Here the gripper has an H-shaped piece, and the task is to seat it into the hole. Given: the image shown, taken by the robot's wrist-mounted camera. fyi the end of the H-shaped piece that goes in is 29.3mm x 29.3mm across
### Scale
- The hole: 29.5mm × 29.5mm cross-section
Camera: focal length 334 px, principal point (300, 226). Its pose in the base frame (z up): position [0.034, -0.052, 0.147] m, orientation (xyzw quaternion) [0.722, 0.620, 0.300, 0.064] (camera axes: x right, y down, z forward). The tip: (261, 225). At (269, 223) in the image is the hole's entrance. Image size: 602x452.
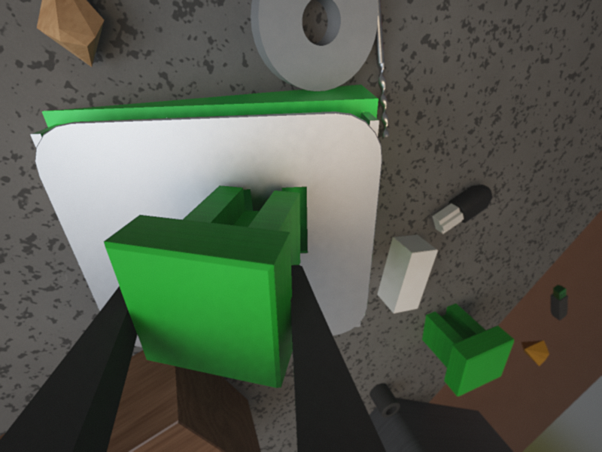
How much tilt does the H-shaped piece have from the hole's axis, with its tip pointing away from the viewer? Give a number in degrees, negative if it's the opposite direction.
-2.3
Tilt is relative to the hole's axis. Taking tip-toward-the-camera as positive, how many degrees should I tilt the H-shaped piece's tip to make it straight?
-2.3 degrees
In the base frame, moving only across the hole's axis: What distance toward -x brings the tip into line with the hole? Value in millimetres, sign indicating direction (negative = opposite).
-2.1
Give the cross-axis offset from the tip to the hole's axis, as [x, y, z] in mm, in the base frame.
[2.1, 2.4, 0.8]
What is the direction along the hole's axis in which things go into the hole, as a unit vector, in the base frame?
[0.01, 0.30, -0.96]
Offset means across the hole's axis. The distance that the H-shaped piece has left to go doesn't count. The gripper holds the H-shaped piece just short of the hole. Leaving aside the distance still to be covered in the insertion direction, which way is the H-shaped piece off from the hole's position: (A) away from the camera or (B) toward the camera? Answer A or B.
B
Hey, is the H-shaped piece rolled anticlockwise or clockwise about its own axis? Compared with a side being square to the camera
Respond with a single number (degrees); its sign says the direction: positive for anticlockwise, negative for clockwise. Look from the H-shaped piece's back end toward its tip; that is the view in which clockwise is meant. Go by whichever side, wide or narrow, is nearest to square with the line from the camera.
31.9
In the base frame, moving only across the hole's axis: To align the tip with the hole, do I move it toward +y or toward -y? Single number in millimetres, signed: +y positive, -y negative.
2.4
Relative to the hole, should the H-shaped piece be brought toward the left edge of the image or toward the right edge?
It should be brought toward the right edge.
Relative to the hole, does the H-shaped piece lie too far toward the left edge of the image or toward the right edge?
It lies too far toward the left edge.
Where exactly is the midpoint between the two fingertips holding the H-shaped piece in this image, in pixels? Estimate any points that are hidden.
(218, 273)
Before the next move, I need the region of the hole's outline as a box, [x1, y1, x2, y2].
[226, 187, 307, 256]
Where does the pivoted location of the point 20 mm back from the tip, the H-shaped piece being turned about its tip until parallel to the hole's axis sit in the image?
(258, 257)
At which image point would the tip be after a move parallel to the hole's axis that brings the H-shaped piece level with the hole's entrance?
(261, 219)
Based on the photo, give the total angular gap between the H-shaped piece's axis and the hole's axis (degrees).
16.8°
